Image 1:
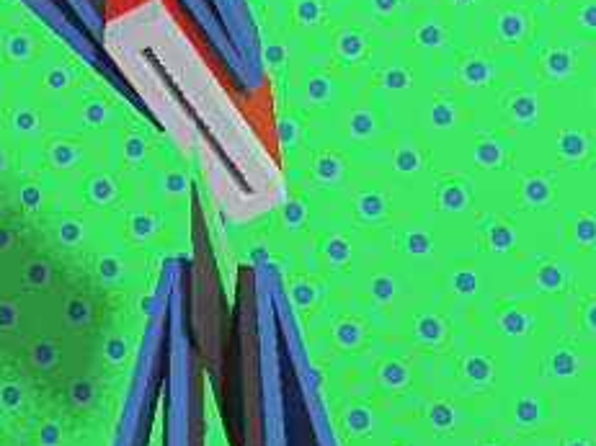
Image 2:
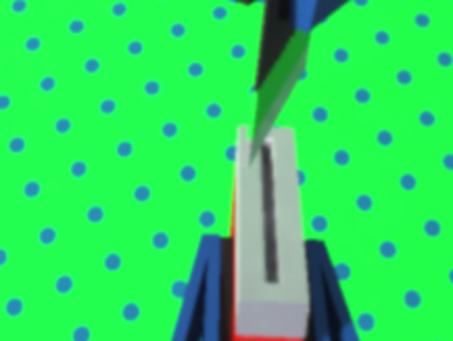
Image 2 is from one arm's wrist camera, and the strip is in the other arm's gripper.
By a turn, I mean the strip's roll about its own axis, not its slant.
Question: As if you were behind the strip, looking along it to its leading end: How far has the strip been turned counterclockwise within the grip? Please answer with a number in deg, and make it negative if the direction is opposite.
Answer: 16

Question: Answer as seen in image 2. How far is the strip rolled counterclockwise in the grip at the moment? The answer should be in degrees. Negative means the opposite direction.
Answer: 16
